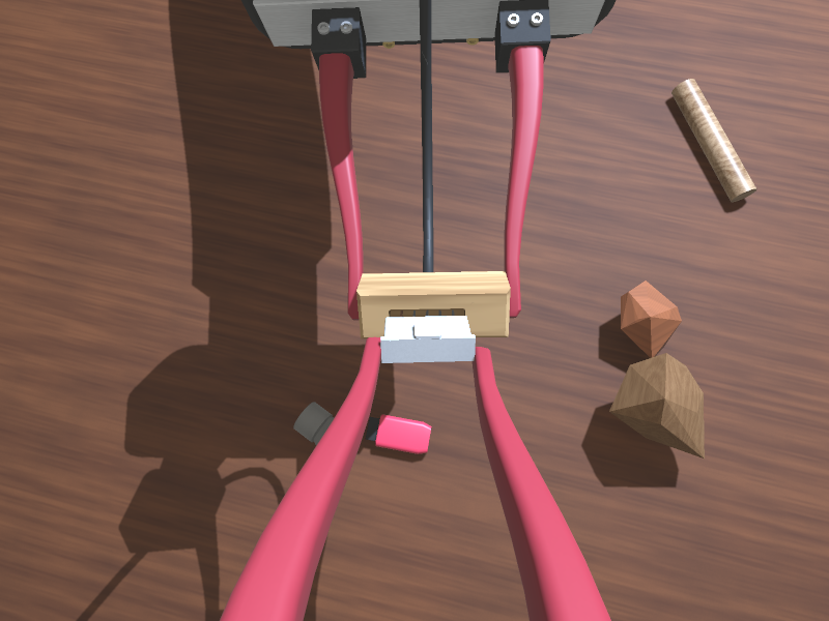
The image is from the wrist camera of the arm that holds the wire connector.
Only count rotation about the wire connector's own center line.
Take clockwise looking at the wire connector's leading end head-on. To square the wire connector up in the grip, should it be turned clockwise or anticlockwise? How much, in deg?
6.0 degrees anticlockwise
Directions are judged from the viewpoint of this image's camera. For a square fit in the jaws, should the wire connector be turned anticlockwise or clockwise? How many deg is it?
6.0 degrees clockwise
